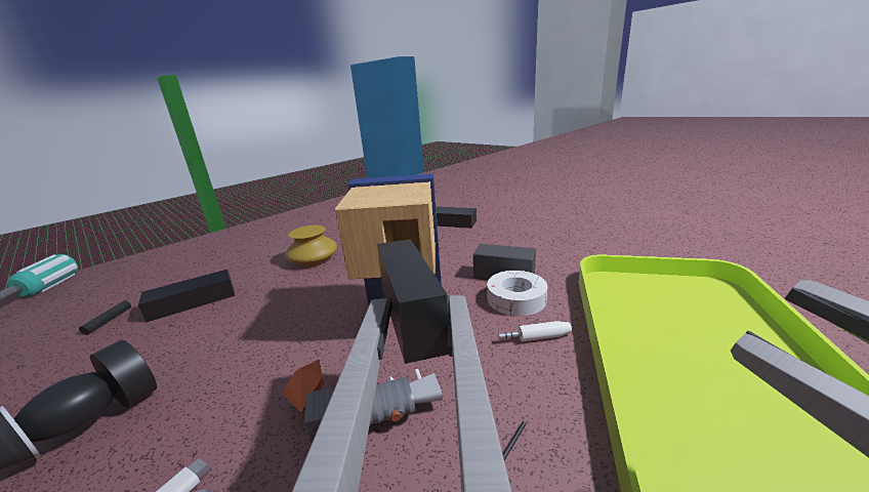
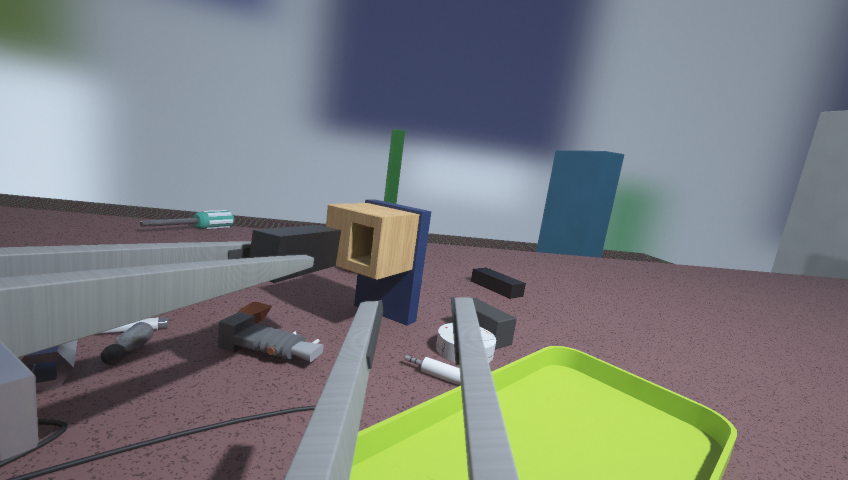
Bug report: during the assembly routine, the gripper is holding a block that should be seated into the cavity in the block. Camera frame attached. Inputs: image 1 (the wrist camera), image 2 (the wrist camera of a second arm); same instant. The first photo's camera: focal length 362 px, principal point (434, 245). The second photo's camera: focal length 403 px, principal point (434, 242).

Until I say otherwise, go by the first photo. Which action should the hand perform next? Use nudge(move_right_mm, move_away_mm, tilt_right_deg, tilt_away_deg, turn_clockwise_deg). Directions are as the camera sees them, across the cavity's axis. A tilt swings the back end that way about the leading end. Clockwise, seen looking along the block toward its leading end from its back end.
nudge(1.0, 2.4, -13, 9, -1)
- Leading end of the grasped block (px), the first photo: (396, 264)
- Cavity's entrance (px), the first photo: (402, 242)
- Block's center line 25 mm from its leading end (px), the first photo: (405, 285)
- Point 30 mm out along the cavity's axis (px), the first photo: (397, 267)
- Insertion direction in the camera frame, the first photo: [0.00, -0.40, 0.91]
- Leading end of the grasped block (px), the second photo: (327, 245)
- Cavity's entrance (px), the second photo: (360, 244)
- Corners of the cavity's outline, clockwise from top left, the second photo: (351, 223), (373, 228), (369, 265), (348, 259)
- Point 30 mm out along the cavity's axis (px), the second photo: (329, 249)
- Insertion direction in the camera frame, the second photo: [0.50, -0.10, 0.86]
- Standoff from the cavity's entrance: 32 mm
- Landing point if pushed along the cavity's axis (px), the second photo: (360, 240)
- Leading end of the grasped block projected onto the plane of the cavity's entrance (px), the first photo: (401, 238)
